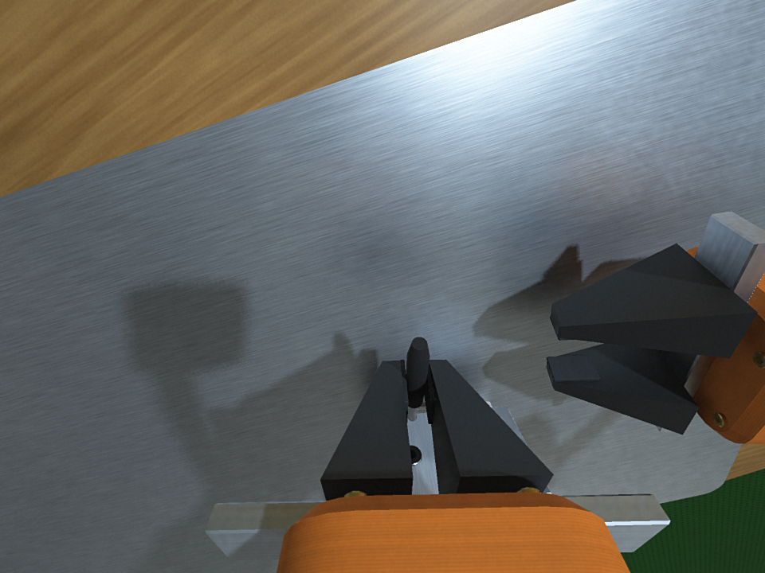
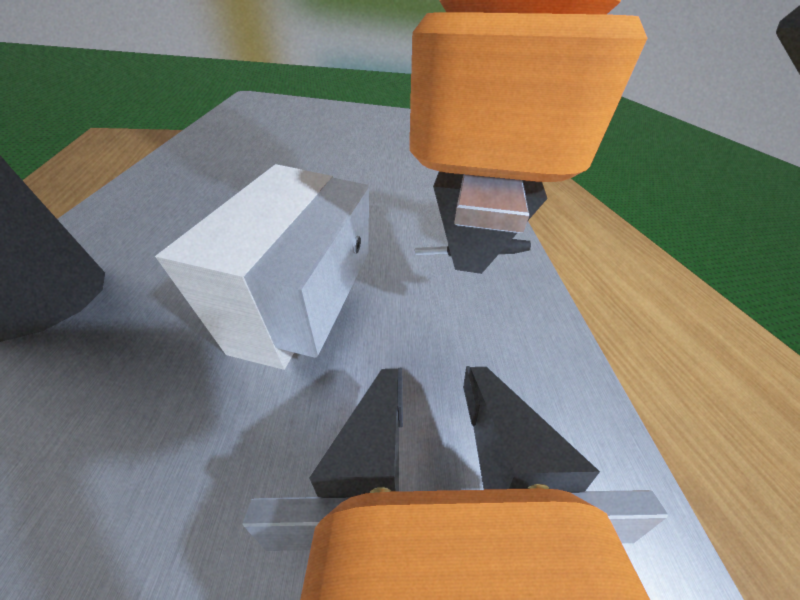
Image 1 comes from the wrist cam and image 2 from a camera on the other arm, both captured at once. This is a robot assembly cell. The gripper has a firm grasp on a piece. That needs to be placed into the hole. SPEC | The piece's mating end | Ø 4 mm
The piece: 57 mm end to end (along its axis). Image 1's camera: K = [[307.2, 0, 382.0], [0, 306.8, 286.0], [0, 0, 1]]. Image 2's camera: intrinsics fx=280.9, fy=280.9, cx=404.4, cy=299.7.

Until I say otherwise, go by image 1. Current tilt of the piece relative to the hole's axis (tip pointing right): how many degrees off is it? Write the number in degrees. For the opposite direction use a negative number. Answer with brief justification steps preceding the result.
Tip at (412, 417)
50 mm back along its center line: (418, 355)
If it were straight, that would be at (413, 320)
The difference has a component of 5.2 px right
At about 3.05 px/mm, that's 5.2 / 3.05 = 1.7 mm
Its back end leans asin(1.7 / 50) = 2° that way, so its tip points left
Answer: -2
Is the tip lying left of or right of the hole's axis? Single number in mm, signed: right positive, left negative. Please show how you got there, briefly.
Tip at (412, 417), hole at (411, 454)
Gap along the axis ≈ 31.4 mm
Pushed straight in, it lands at (411, 461)
Its miss has a component of 0.2 px left
Scale that way ≈ 2.09 px/mm
Offset = 0.2 / 2.09 = 0.1 mm
Answer: -0.1
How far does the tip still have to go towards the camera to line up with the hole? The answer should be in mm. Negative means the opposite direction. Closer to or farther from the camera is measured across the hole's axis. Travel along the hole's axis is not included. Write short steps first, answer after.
Image 1: tip at (412, 417), hole at (411, 454)
Image 2: tip at (414, 251), hole at (358, 245)
Let g be the gap along the axis, d the offset away from image 1's camera, and s the offset to the right in image 1
s ≈ -0.1 mm
In image 1 it looks 14.0 mm out along the axis: 0.54 g + 0.84 d = 14.0
In image 2 it looks 29.8 mm out along the axis: 0.96 g + 0.13 d - 0.23 s = 29.8
Solving: g = 31.5 mm, d = -3.6 mm
Answer: -3.6
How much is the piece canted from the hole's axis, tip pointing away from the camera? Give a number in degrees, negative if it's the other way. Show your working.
If it were straight, the piece would be seen about 38° from end-on
It's seen about 21° from end-on
Its back end leans 38 - 21 = 17° closer to the camera, so its tip points farther from the camera
Answer: 17
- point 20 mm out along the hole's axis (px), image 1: (412, 427)
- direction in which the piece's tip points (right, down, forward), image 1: [0.03, 0.69, 0.72]
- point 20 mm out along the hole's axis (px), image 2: (393, 252)
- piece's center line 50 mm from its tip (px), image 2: (514, 246)
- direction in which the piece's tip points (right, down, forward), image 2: [-0.96, 0.00, 0.28]
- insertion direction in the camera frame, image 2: [-0.97, -0.22, 0.07]
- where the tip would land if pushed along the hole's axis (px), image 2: (358, 239)
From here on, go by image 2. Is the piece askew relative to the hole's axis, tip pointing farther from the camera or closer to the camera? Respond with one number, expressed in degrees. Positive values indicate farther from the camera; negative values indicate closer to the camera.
11
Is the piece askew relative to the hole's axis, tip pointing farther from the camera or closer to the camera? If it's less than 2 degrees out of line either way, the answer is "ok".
farther
